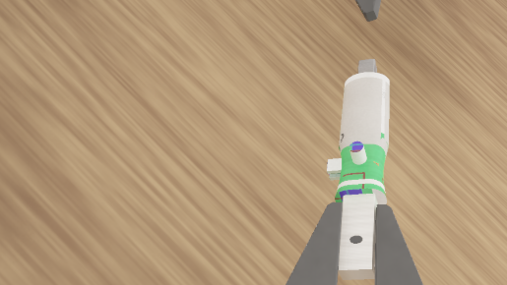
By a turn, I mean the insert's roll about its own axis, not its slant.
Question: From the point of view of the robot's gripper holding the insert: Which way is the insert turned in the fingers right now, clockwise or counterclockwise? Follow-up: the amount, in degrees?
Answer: 12° counterclockwise
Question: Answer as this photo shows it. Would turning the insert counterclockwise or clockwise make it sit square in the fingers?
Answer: Clockwise
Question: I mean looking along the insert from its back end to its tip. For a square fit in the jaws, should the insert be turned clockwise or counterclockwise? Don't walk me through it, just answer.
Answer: Clockwise
